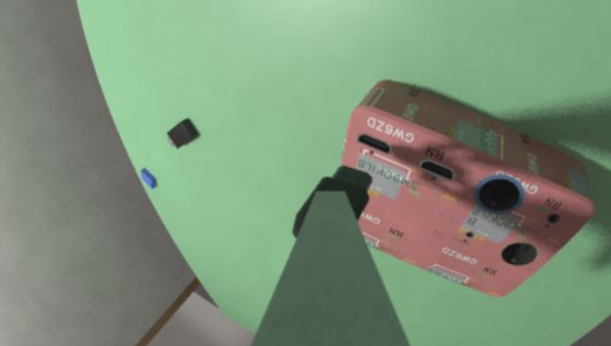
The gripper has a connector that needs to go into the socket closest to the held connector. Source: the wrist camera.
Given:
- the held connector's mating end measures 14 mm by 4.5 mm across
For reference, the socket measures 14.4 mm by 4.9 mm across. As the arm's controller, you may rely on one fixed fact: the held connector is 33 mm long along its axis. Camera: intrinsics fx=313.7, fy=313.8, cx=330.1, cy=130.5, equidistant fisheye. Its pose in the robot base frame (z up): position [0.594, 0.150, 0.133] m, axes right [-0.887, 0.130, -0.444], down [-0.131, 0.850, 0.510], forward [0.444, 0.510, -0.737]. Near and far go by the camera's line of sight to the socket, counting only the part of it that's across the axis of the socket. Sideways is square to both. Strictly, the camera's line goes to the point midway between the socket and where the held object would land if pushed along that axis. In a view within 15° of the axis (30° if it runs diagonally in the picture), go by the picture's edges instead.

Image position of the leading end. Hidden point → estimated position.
(355, 172)
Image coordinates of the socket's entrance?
(374, 143)
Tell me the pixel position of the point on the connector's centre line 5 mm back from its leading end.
(350, 181)
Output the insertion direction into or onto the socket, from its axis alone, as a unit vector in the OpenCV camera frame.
[0.44, -0.51, 0.74]
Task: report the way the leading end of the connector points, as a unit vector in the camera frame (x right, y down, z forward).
[0.46, -0.58, 0.67]
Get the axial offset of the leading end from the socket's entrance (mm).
21 mm
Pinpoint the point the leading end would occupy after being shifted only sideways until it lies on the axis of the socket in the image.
(355, 172)
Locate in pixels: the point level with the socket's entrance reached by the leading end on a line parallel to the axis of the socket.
(374, 143)
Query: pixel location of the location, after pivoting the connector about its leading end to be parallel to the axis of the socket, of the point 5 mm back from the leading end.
(350, 180)
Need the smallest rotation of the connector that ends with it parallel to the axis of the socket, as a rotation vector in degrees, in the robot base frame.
[5, -2, 0]
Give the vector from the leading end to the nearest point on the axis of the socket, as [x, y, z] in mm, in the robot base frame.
[0.0, 0.1, 0.0]
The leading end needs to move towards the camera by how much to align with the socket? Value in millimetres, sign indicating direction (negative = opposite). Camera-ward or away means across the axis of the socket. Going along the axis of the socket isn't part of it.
0
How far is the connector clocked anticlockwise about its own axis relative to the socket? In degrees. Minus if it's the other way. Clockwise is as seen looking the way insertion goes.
10.4
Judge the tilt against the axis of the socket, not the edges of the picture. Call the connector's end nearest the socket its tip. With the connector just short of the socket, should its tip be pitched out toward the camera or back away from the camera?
Back away from the camera
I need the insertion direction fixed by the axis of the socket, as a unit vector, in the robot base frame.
[0.00, 0.00, -1.00]
